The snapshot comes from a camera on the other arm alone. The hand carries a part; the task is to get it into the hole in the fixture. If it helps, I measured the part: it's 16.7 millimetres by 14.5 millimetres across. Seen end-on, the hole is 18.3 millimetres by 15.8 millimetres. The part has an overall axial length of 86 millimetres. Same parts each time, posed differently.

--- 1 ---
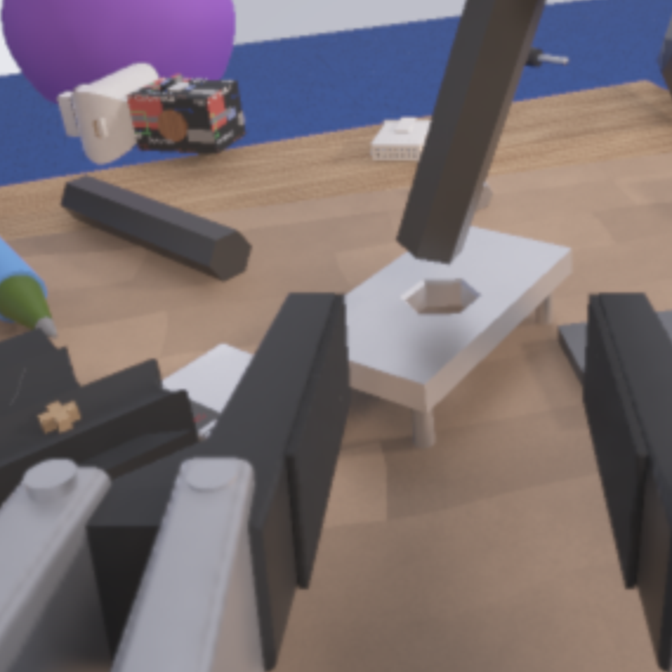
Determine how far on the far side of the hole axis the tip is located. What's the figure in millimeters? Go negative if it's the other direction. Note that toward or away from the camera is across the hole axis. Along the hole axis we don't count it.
1

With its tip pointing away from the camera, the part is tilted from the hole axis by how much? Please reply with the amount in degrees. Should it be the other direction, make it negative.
4

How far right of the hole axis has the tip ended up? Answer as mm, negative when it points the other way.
-2

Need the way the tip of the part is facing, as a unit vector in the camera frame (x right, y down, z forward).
[-0.28, 0.83, 0.48]

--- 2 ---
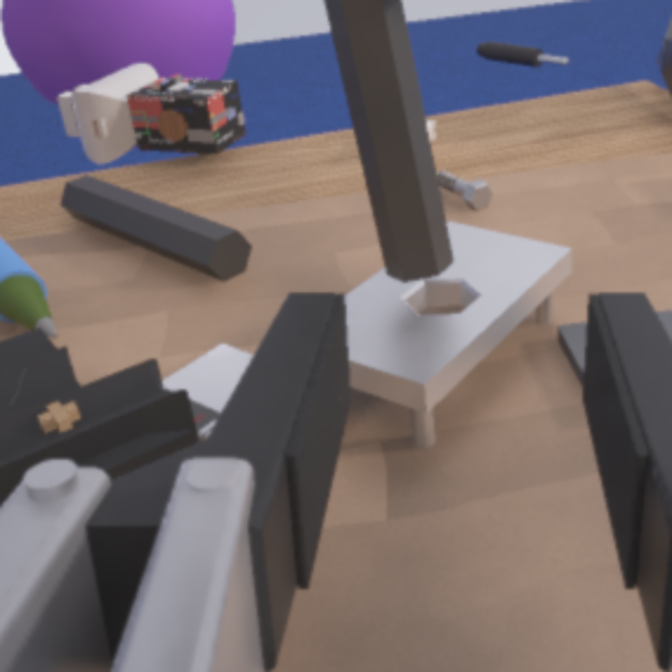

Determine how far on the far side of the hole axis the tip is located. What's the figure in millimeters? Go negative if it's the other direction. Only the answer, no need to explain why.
0

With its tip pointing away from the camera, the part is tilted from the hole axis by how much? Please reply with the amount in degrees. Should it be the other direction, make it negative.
-7

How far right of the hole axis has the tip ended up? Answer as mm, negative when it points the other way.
-4

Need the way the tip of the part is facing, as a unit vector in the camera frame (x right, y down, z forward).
[0.18, 0.92, 0.34]

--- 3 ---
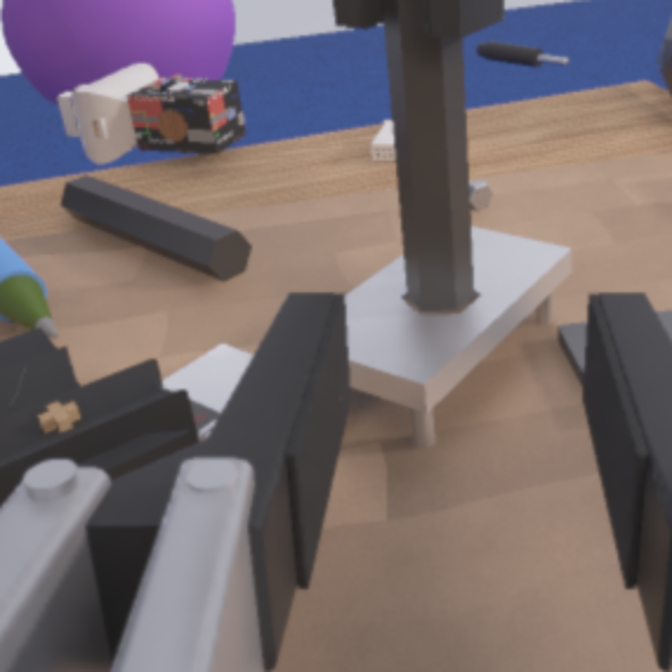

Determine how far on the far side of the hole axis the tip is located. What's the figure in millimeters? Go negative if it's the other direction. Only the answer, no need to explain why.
0

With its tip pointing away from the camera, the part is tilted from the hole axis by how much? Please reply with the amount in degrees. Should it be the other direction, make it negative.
0

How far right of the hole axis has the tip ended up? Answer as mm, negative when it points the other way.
0

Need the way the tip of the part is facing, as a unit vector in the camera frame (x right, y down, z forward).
[0.04, 0.89, 0.46]

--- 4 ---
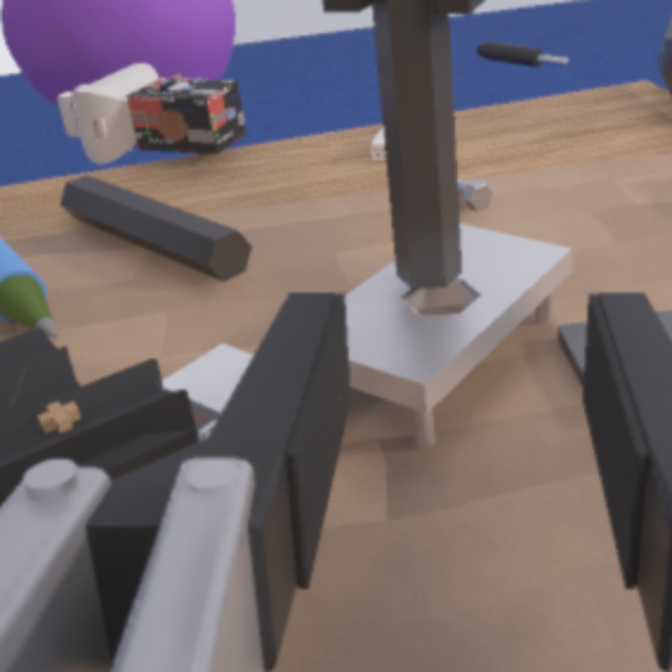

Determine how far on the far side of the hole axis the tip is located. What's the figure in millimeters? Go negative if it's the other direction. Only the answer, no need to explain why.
6

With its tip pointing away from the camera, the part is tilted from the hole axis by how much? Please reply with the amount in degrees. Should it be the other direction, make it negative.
0

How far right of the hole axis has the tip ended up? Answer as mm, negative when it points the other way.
-2

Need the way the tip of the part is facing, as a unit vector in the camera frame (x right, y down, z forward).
[0.04, 0.89, 0.46]

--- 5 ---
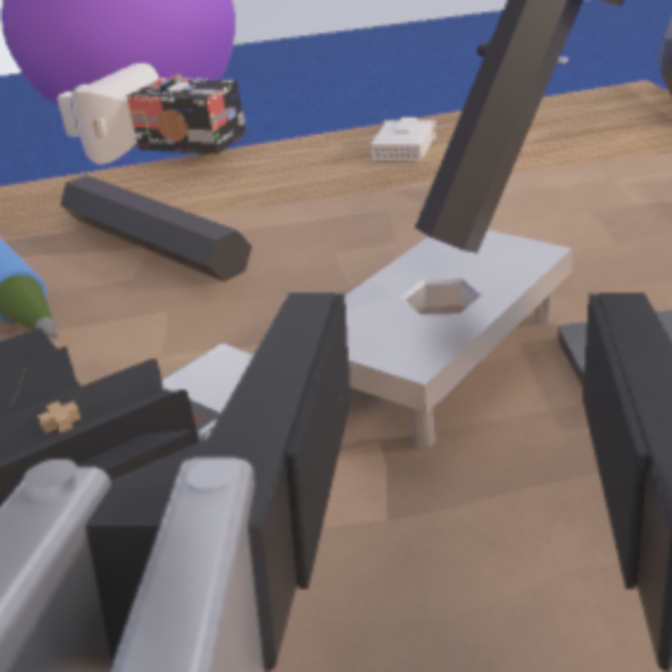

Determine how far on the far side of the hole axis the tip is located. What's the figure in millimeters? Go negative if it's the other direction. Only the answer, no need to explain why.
3

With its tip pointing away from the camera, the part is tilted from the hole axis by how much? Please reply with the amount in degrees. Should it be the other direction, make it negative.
-19

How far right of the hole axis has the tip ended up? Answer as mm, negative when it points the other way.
2

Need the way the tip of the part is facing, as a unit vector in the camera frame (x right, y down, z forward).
[-0.38, 0.92, 0.11]

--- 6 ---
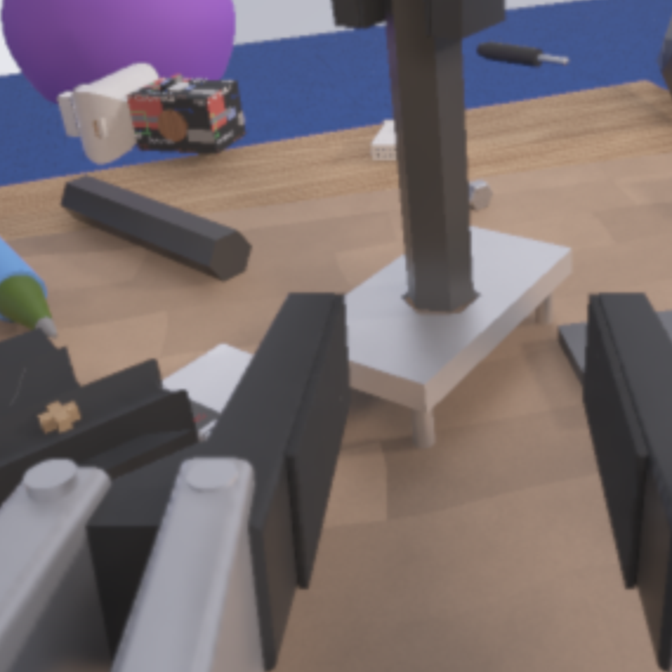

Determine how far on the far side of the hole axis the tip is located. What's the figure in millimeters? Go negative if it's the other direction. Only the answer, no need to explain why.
0

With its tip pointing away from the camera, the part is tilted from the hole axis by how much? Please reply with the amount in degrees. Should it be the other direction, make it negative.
0

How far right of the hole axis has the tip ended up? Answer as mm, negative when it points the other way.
0

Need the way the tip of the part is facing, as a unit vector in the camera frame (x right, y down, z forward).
[0.04, 0.89, 0.46]

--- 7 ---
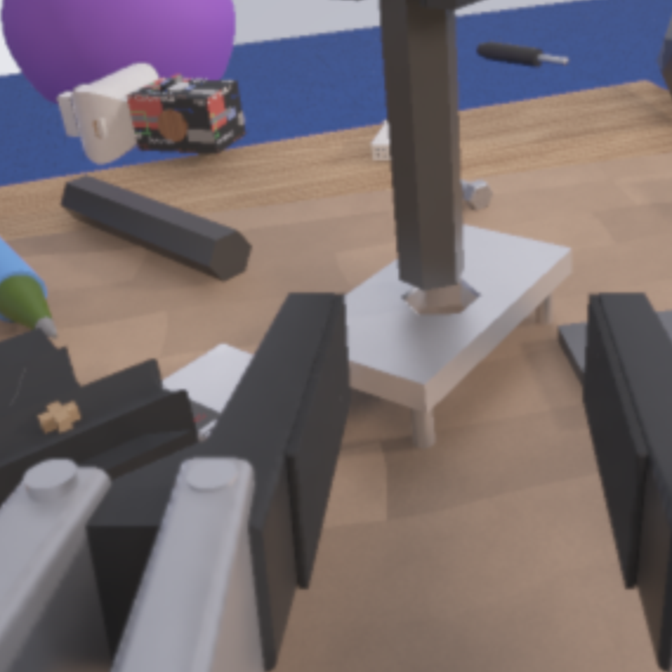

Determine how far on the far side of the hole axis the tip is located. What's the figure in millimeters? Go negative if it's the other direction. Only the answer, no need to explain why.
1

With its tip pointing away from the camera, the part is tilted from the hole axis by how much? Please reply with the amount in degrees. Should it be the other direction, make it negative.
0

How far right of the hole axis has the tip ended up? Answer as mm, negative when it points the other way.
-2

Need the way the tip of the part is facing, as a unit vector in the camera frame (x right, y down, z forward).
[0.03, 0.89, 0.45]
